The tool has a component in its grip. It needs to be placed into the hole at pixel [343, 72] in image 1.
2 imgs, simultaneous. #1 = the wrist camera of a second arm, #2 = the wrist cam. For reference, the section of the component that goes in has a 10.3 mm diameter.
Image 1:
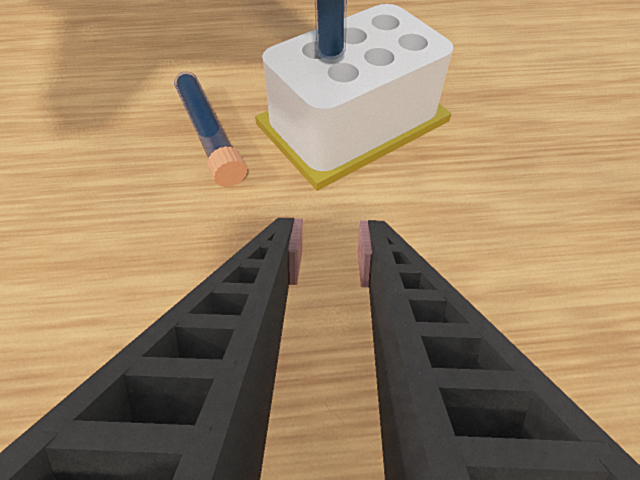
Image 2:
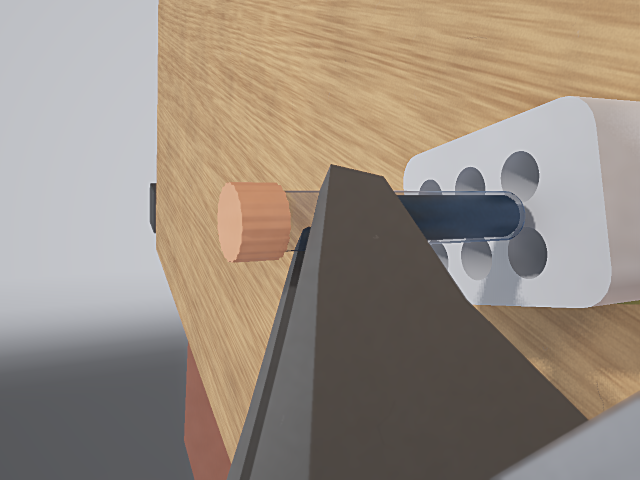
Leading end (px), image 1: (331, 51)
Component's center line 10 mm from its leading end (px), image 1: (330, 25)
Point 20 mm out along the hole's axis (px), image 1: (346, 17)
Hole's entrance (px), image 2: (519, 177)
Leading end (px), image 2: (508, 215)
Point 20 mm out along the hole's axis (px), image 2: (442, 177)
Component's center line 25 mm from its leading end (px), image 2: (411, 218)
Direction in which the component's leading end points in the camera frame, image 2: [0.89, -0.04, 0.46]
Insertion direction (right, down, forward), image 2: [0.91, -0.05, 0.41]
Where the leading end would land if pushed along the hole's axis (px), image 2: (521, 215)
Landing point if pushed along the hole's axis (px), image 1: (331, 60)
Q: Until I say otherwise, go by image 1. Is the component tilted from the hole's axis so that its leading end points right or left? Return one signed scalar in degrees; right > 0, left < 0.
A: 2
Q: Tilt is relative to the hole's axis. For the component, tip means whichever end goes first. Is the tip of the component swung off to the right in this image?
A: Yes.
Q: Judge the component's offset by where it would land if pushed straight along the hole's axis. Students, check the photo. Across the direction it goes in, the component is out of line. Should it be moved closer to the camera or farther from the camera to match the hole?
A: Closer
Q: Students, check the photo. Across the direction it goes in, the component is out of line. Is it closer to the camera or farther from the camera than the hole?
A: Farther
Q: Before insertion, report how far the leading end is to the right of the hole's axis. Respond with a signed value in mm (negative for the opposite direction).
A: -4.5
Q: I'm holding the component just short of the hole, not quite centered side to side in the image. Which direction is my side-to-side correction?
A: Rightward.
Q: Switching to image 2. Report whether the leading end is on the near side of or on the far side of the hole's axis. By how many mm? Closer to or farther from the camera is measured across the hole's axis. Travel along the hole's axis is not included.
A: 0.6 mm to the near side
